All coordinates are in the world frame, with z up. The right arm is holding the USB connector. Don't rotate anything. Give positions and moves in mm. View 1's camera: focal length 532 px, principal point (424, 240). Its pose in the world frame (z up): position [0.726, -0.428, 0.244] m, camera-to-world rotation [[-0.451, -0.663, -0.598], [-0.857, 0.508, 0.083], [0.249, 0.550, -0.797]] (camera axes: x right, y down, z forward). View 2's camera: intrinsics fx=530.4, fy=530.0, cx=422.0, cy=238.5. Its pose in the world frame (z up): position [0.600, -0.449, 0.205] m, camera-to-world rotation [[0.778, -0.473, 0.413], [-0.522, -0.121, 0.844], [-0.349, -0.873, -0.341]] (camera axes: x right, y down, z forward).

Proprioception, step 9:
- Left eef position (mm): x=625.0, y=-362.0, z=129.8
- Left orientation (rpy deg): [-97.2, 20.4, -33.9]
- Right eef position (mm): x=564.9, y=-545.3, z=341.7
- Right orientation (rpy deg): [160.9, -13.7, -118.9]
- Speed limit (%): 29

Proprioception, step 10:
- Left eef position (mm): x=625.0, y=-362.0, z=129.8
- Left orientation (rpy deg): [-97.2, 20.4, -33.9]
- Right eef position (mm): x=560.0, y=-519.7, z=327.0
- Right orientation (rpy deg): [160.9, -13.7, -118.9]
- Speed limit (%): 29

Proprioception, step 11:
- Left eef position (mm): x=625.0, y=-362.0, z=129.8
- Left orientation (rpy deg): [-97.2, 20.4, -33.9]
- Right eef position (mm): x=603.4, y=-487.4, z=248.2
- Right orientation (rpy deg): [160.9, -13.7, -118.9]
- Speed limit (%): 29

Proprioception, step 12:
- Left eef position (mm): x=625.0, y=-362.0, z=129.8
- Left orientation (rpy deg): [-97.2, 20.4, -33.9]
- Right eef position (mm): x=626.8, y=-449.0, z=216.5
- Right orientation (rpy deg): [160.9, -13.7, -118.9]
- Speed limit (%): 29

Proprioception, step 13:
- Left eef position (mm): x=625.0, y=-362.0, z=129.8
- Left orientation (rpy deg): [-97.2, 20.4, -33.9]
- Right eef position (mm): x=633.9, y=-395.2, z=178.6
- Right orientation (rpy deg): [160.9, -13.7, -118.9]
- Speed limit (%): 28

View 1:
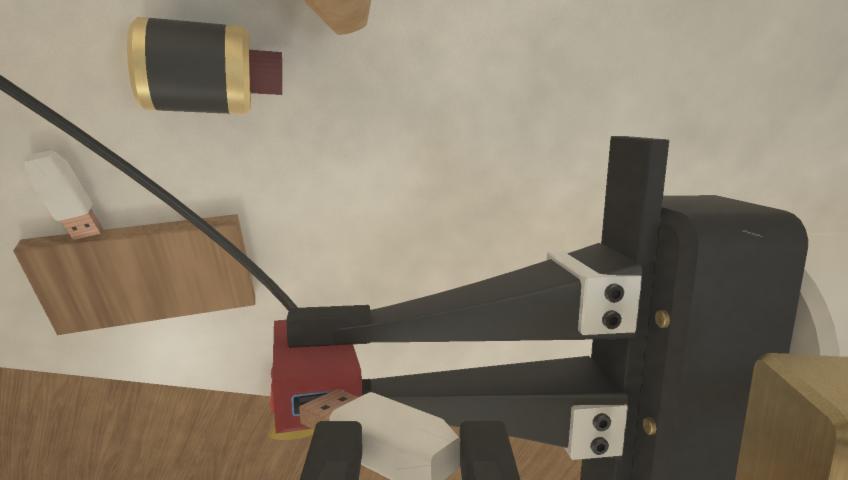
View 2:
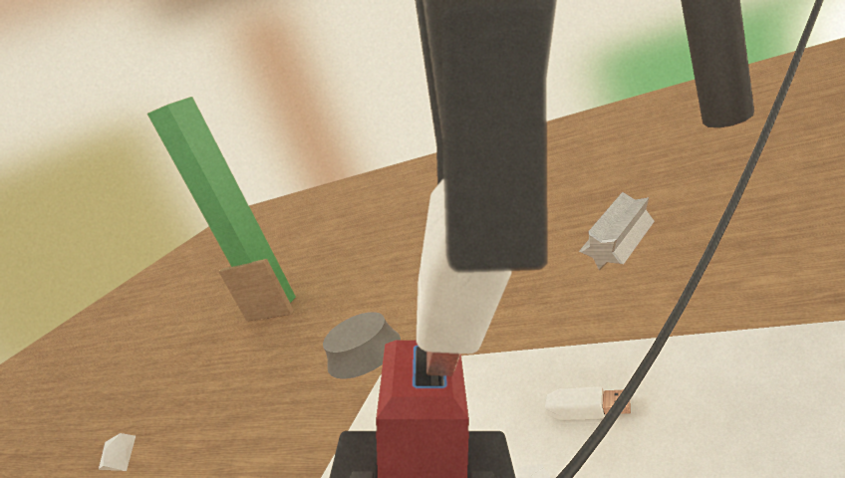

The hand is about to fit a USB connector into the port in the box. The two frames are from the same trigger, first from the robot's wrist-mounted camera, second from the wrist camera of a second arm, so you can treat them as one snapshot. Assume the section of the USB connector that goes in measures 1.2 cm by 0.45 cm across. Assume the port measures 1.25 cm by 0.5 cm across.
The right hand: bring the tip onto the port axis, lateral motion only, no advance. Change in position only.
x=-1.5, y=0.9, z=0.6
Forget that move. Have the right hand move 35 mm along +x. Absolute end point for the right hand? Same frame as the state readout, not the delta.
x=668.9, y=-395.2, z=178.6
